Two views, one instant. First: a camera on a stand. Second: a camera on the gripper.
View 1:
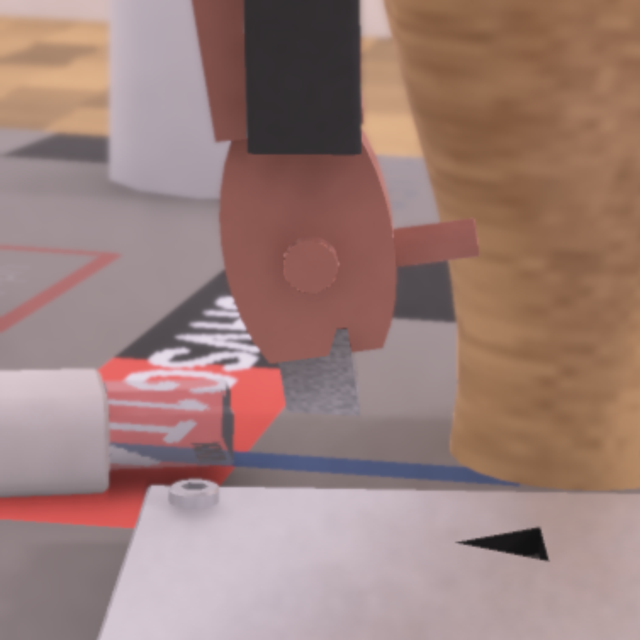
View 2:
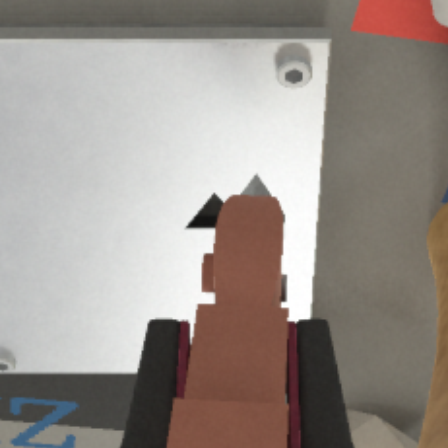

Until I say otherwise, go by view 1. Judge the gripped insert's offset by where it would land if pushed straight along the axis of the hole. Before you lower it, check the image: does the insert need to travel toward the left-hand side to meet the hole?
No

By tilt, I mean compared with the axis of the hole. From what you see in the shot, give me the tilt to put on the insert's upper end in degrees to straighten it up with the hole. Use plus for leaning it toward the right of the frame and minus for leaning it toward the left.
10°

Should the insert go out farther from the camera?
No

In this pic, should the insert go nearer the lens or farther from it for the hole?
Nearer

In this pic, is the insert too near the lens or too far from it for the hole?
Too far

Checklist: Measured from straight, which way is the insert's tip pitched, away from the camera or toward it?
The tip is pitched 4° away from the camera.

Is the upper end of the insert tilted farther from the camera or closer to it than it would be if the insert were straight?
closer

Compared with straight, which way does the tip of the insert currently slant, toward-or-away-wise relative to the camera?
Away from the camera
